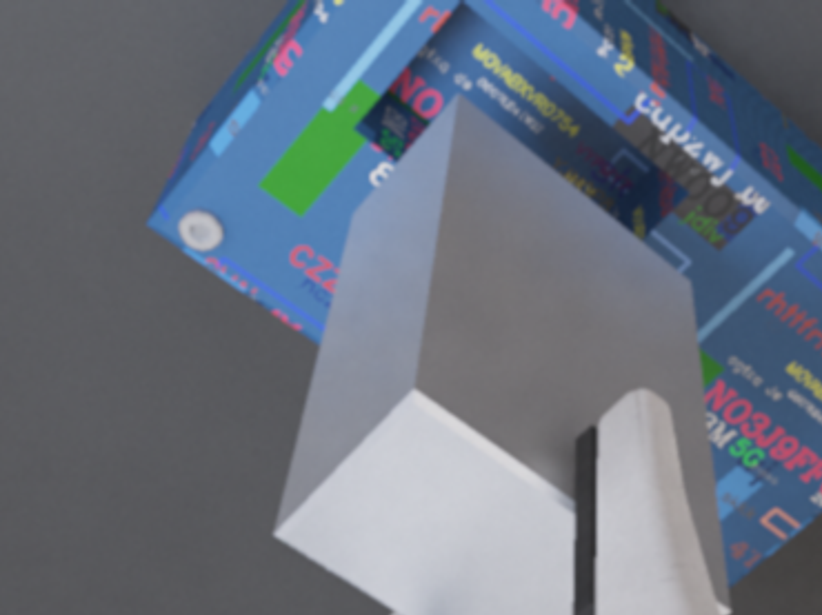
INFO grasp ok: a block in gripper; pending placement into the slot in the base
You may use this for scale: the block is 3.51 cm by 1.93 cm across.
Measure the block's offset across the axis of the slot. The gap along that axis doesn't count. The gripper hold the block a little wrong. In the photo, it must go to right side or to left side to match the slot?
Left side
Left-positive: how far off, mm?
-0.8 mm
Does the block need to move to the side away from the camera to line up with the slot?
No
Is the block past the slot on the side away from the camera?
Yes
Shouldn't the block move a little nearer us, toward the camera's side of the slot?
Yes
